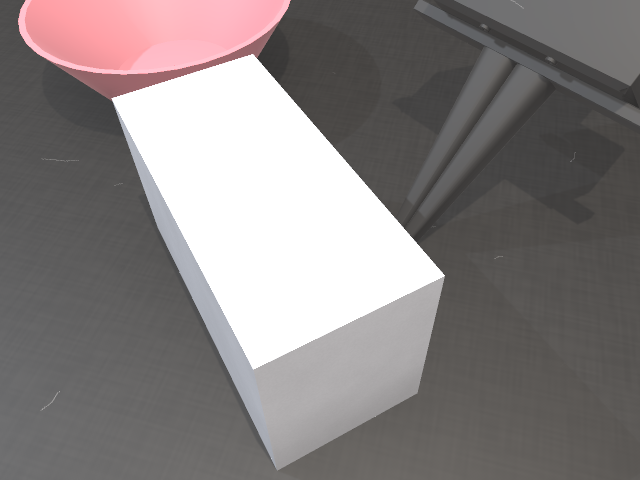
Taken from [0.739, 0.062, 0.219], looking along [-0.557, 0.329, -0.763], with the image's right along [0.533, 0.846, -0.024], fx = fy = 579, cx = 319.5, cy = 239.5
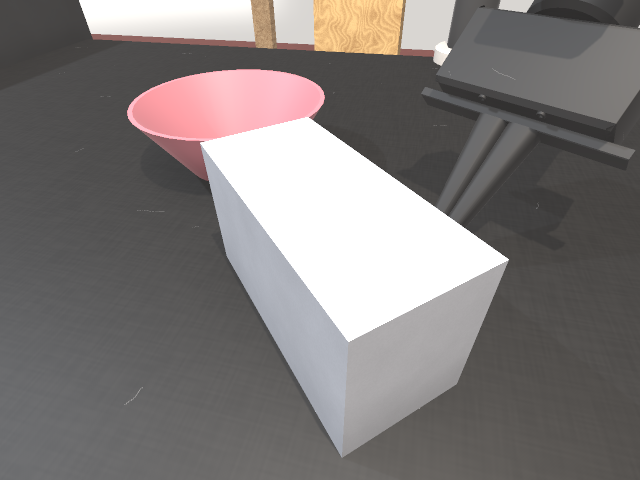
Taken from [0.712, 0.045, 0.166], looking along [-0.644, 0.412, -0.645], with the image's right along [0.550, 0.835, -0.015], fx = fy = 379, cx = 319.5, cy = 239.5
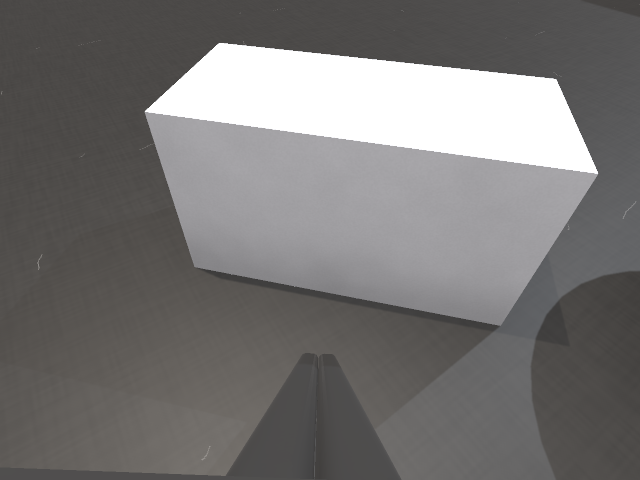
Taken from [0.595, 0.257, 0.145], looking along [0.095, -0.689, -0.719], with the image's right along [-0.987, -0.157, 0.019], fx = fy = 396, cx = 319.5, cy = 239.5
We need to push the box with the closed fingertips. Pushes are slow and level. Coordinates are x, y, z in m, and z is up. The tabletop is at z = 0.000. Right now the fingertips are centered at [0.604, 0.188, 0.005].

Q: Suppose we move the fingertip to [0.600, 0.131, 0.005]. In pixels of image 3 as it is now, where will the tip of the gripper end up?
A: [345, 256]

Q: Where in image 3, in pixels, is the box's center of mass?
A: [357, 182]

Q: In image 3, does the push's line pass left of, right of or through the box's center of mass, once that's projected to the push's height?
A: Through it

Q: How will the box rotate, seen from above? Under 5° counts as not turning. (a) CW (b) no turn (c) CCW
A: b
